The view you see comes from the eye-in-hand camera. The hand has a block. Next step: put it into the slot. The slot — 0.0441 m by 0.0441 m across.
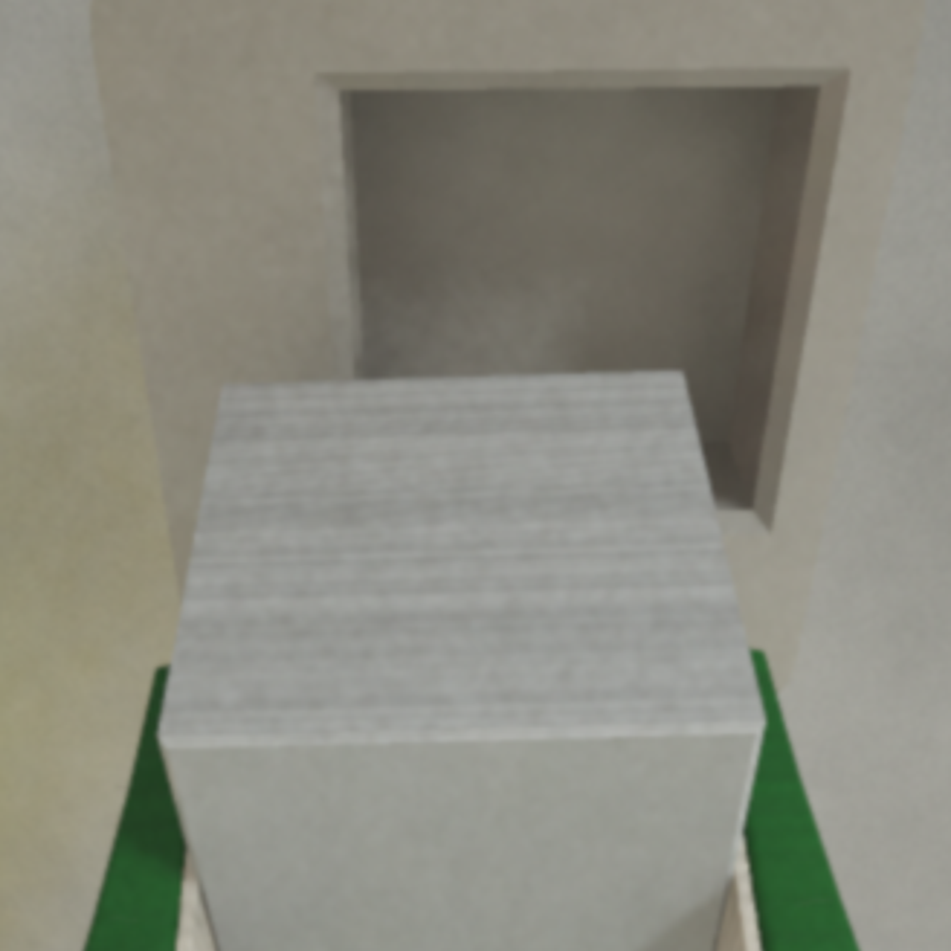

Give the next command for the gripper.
Swing the block's tail end 7° to the near side, pivoting on its leading end. Shift the block 13 mm right and 17 mm to the near side. Then push it straight in.
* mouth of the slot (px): (568,330)
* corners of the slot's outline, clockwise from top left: (338,96), (825,91), (755,519), (360,523)
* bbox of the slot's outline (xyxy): [338, 91, 825, 523]
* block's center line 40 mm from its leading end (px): (464,862)
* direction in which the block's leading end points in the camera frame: [-0.01, -0.74, 0.68]
